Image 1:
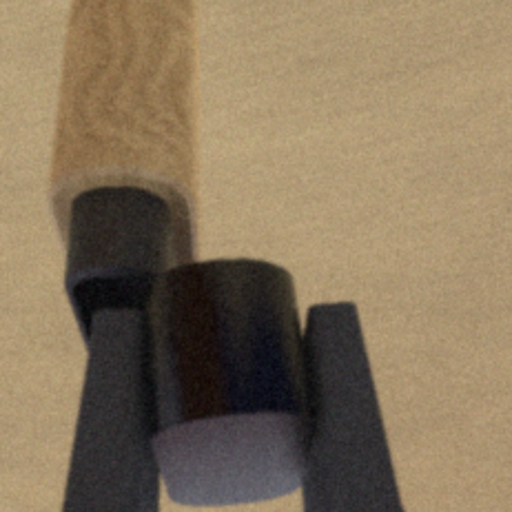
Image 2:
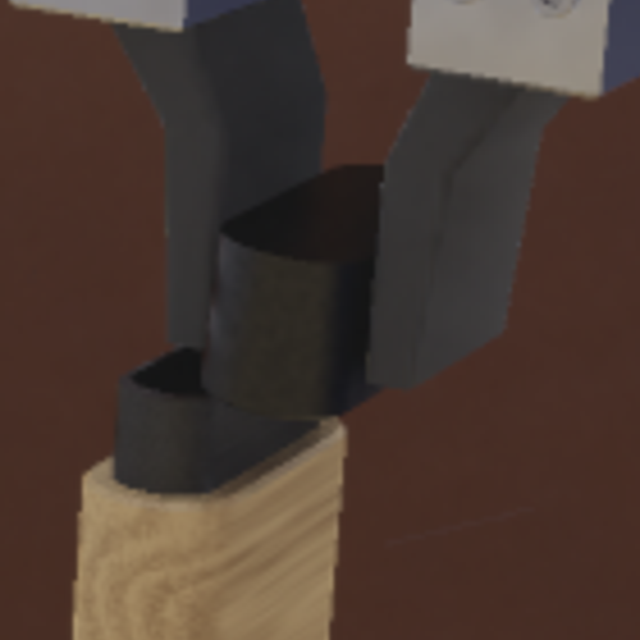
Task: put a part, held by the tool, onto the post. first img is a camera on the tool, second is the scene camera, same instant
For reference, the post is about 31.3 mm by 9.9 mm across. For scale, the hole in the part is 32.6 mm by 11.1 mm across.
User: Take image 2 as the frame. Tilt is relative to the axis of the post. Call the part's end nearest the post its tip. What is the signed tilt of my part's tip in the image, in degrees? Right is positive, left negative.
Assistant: -3.4°

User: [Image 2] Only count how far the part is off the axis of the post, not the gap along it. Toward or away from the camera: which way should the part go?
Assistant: Away from the camera

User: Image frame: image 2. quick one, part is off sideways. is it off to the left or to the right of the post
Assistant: to the right

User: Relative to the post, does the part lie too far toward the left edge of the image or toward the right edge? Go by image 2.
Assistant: It lies too far toward the right edge.

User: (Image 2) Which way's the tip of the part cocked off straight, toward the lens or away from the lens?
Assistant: Away
